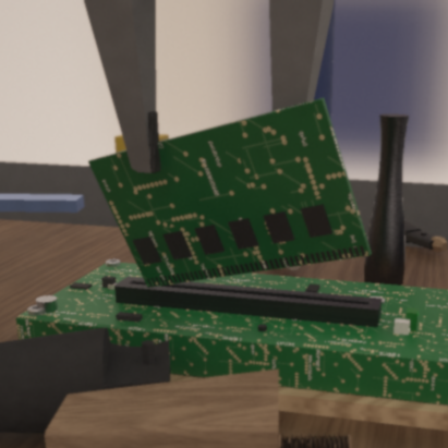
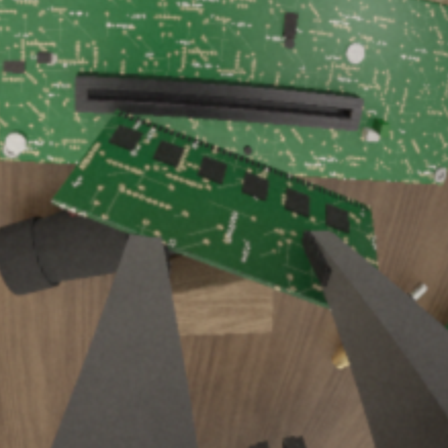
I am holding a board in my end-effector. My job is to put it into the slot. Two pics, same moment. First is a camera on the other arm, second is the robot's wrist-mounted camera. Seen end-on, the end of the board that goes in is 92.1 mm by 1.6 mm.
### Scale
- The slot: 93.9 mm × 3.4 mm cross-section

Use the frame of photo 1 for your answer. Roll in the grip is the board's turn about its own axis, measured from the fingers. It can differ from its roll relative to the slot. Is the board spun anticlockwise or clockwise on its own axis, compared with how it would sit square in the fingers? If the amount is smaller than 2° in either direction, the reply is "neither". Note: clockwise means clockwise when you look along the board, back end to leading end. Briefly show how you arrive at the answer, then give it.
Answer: Across its leading end, its midline runs from (153, 286) to (364, 255)
Square in the fingers, that would run from (145, 295) to (368, 246)
So it's rolled about 9° clockwise
Answer: Clockwise
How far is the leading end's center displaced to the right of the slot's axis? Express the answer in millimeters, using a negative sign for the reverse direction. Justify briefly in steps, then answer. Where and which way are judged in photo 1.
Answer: Leading end at (250, 272), slot at (245, 292)
Gap along the axis ≈ 12.8 mm
Pushed straight in, it lands at (250, 306)
Its miss has a component of 4.7 px to the right
Scale that way ≈ 2.7 px/mm
Offset = 4.7 / 2.7 = 1.7 mm
Answer: 1.7
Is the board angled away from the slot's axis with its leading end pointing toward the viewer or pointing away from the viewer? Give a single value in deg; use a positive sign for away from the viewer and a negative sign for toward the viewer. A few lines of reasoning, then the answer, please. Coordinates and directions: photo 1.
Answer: If it were straight, the board would be seen about 73° from end-on
It's seen about 69° from end-on
Its back end leans 73 - 69 = 4° toward the viewer, so its leading end points away from the viewer
Answer: 4
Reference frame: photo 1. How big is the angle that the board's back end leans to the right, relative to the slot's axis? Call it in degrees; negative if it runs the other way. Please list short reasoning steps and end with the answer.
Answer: Leading end at (250, 272)
50 mm back along its center line: (196, 137)
If it were straight, that would be at (249, 126)
The difference has a component of 52.2 px to the left
At about 3.08 px/mm, that's 52.2 / 3.08 = 16.9 mm
Its back end leans asin(16.9 / 50) = 20° that way, so its leading end points to the right
Answer: -20
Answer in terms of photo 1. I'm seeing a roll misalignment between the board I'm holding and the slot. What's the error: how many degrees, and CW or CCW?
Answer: 10° CW
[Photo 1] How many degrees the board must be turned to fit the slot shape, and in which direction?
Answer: 10° counterclockwise
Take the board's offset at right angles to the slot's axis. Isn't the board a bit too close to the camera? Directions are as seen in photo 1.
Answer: Yes
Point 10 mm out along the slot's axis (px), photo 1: (245, 266)
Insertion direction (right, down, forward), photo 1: [-0.02, 0.93, 0.37]
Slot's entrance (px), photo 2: (227, 103)
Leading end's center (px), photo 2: (247, 159)
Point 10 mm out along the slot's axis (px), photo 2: (233, 112)
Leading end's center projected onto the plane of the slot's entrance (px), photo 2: (238, 144)
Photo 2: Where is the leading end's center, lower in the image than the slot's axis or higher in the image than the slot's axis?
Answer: Lower
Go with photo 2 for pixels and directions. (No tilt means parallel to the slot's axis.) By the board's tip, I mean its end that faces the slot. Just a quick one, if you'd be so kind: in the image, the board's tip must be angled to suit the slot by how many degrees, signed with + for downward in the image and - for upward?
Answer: +9°
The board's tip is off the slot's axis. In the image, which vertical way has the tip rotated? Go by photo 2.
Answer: Up
